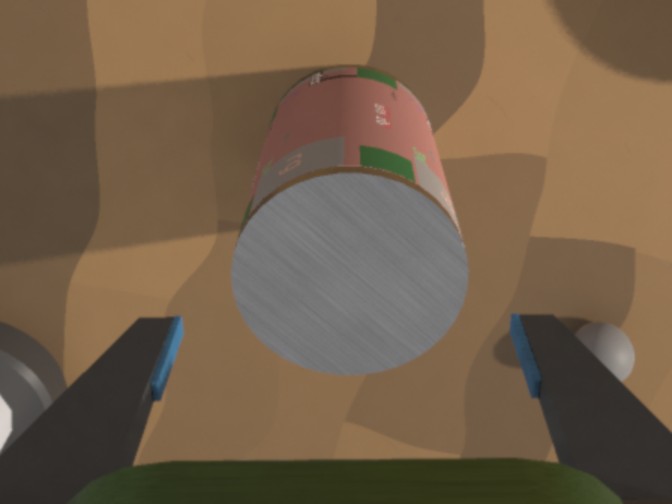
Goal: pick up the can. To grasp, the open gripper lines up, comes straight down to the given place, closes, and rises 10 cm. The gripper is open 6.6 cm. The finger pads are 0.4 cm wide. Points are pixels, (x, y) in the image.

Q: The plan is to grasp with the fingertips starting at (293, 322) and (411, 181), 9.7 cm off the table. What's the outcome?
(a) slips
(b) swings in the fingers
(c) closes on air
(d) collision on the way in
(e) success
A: d
